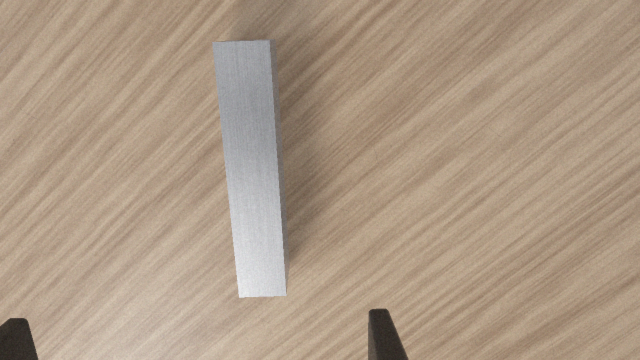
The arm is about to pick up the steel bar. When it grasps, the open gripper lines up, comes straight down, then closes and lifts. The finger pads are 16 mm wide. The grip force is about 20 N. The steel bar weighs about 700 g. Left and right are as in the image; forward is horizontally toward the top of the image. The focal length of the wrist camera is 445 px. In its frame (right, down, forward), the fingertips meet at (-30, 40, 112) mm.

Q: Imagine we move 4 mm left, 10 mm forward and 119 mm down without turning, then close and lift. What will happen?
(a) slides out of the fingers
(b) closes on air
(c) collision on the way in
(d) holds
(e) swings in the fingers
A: d

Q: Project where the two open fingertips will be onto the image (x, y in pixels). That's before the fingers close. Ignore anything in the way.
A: (165, 168) and (333, 164)

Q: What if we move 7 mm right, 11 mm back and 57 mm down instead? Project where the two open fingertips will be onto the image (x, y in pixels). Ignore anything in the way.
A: (149, 267) and (369, 261)

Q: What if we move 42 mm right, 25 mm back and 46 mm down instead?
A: (238, 316) and (466, 310)

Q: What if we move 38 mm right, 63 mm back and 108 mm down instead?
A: (253, 306) and (412, 302)
